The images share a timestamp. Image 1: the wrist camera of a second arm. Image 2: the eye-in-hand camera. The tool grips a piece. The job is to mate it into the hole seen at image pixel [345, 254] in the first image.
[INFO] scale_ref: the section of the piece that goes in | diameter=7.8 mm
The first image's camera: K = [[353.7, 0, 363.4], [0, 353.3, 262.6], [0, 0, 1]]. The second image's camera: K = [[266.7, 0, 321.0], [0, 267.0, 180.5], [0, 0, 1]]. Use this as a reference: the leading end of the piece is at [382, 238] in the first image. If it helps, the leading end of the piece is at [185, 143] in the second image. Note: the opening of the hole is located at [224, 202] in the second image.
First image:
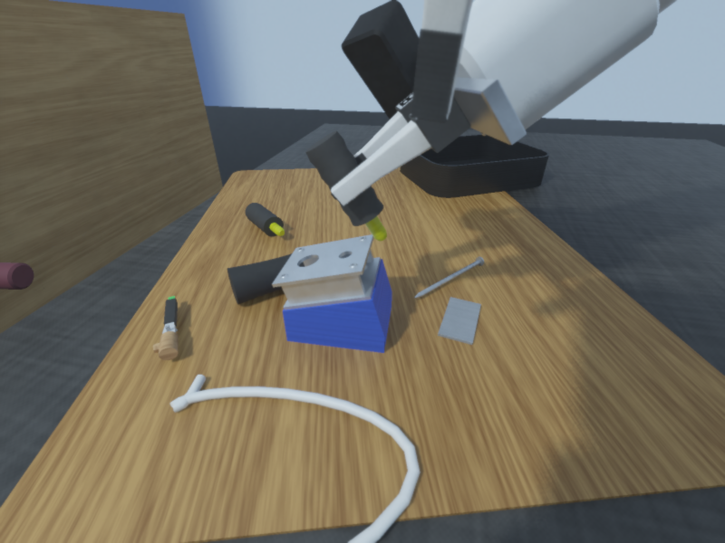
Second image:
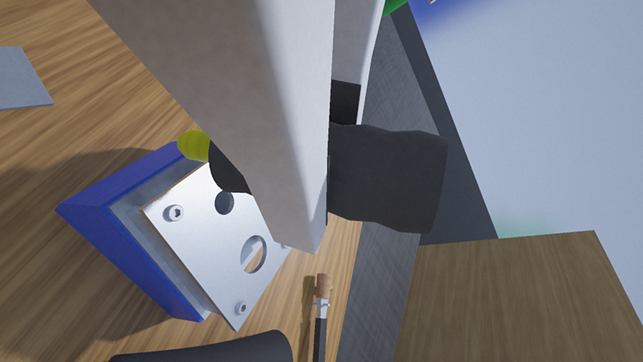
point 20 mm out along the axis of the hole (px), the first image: [334, 223]
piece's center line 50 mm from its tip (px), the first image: [333, 160]
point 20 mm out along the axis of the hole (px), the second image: [274, 204]
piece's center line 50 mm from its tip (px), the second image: [380, 176]
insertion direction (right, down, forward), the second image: [-0.87, 0.01, 0.49]
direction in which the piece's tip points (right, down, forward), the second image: [-0.93, -0.18, 0.31]
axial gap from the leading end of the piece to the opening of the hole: 0.41 cm
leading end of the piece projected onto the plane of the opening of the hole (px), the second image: [175, 144]
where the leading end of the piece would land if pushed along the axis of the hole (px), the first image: [384, 244]

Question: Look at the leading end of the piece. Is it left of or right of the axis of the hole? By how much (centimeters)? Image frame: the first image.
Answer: right, 2.28 cm

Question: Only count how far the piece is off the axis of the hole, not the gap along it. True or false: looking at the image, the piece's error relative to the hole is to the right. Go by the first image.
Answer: True

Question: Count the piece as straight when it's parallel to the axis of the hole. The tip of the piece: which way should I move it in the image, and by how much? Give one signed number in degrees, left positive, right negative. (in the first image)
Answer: 15°

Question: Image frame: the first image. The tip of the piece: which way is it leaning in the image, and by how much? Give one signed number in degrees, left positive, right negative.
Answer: -15°

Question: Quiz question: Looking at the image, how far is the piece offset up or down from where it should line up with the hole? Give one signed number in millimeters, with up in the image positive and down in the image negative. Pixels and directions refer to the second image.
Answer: +17.2 mm

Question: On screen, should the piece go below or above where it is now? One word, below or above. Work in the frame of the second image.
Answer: below

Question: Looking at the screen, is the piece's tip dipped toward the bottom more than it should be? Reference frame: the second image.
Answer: No

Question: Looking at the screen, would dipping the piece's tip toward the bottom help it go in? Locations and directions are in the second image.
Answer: Yes
